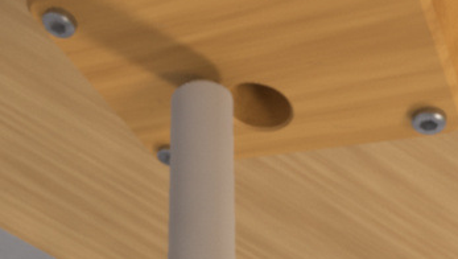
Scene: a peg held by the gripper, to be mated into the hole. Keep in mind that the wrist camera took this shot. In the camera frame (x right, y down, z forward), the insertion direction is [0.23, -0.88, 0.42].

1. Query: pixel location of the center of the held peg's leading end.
(201, 91)

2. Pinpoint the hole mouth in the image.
(256, 108)

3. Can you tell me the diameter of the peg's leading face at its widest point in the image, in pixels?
40 px

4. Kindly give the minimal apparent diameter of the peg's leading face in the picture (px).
24 px

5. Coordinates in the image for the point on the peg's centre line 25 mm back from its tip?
(201, 229)

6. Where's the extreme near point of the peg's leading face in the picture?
(204, 79)

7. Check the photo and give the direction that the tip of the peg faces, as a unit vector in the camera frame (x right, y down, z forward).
[0.00, -0.92, 0.38]

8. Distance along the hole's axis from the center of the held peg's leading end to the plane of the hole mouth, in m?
0.002 m

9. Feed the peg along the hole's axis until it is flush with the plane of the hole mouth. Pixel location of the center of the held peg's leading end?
(205, 80)

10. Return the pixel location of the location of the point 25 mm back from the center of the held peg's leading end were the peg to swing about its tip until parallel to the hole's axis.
(162, 221)

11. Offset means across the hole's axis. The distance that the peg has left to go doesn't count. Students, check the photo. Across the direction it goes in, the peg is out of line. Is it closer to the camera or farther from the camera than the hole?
Closer

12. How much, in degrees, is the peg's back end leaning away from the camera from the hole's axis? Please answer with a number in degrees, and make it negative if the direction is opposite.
1

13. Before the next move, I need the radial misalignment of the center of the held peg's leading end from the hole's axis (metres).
0.010 m
